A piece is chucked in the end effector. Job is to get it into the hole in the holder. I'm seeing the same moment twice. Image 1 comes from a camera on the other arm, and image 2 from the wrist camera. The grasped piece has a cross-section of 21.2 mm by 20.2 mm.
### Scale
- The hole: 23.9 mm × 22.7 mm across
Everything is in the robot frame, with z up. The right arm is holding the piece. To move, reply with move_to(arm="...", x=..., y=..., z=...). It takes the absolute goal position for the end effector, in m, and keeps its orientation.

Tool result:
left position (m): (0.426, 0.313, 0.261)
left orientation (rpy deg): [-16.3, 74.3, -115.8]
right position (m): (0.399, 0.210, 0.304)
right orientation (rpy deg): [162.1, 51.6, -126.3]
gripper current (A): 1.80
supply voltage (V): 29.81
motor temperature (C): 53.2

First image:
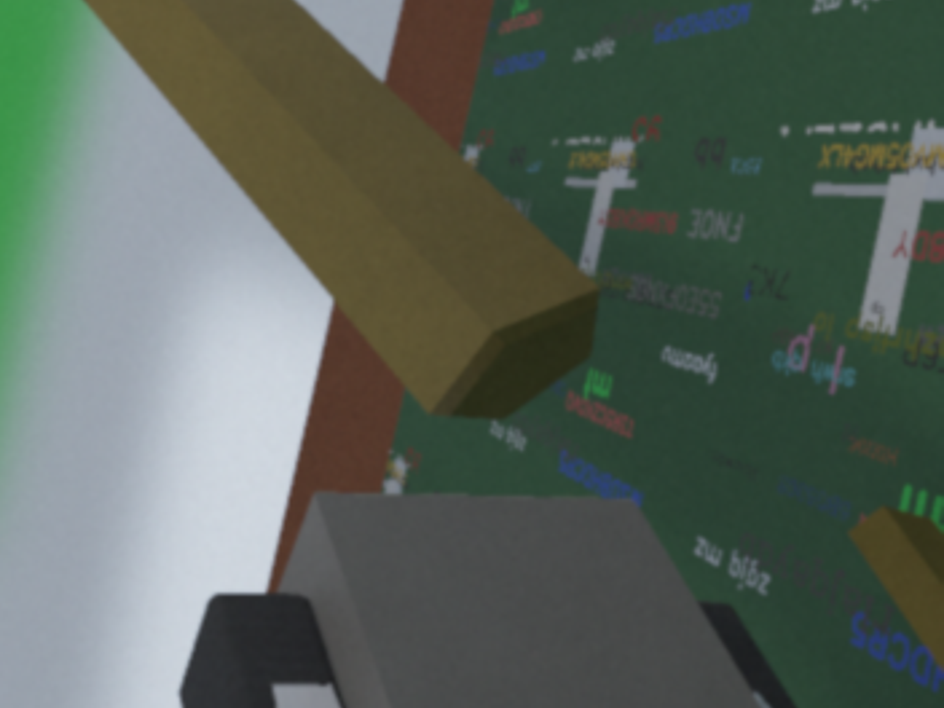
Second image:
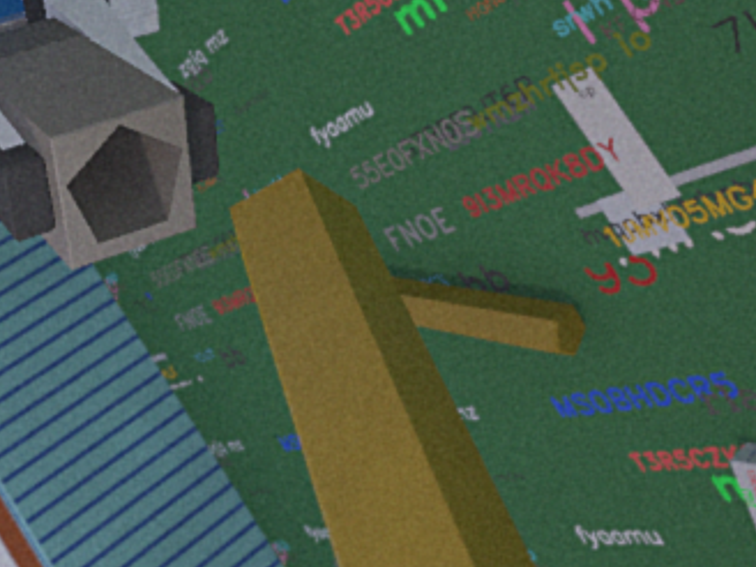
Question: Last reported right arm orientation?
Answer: [162.1, 51.6, -126.3]
